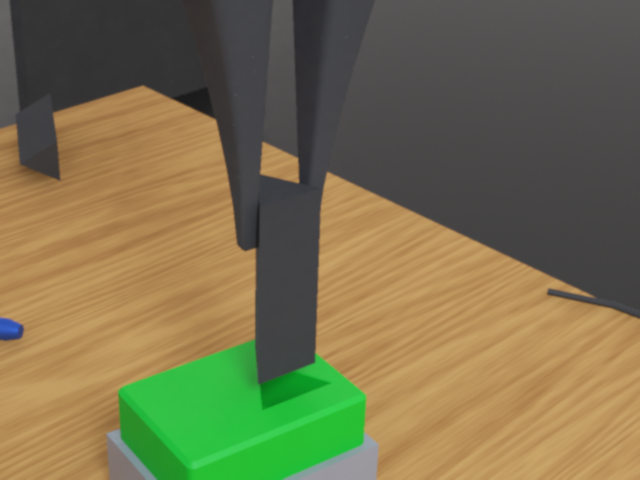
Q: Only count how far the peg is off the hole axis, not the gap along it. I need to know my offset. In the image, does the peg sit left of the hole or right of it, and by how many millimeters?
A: Left of it, 3.4 mm
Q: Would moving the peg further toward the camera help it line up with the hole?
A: Yes
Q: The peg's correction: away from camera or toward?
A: Toward the camera.
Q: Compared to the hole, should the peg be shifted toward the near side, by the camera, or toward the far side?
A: Toward the near side, 1.6 mm.
